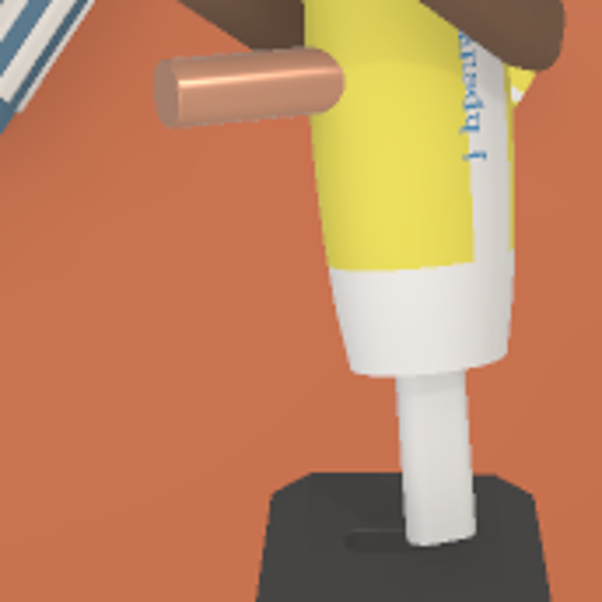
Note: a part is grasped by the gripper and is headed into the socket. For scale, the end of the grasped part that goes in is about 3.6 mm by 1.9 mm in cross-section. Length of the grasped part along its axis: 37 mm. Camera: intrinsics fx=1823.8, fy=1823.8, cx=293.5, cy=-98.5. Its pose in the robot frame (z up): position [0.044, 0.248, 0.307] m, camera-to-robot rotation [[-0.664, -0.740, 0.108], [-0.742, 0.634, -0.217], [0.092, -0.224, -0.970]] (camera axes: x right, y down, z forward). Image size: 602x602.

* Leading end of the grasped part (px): [441, 536]
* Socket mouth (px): [383, 540]
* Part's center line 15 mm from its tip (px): [420, 233]
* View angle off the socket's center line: 63.1 degrees
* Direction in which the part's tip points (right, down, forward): [0.07, 1.00, -0.03]

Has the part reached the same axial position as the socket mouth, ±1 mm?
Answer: Yes
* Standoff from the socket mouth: 0.3 mm
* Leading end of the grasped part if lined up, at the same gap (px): [383, 534]
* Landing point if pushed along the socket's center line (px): [441, 542]

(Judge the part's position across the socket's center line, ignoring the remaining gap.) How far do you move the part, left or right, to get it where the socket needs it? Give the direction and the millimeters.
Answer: 2.9 mm left

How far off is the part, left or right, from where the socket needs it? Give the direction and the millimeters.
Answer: 2.9 mm right

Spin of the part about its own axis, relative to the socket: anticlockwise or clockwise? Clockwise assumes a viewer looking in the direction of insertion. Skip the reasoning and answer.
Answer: Anticlockwise

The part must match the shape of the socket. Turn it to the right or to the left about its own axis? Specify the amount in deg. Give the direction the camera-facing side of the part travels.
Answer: 23.8 degrees left

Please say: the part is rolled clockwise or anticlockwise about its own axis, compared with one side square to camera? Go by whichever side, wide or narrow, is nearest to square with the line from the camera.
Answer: Anticlockwise

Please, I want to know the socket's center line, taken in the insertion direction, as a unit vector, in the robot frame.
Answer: [-0.73, 0.59, -0.35]

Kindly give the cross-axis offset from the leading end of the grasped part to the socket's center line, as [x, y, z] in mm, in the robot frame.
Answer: [1.9, 2.1, -0.6]

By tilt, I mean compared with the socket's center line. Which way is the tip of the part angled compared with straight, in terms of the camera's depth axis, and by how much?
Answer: Toward the camera, 9.1°

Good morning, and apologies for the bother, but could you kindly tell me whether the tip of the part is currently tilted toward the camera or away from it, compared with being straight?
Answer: Toward

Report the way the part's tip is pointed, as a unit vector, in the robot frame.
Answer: [-0.79, 0.59, -0.19]

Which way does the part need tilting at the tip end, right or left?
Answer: Left
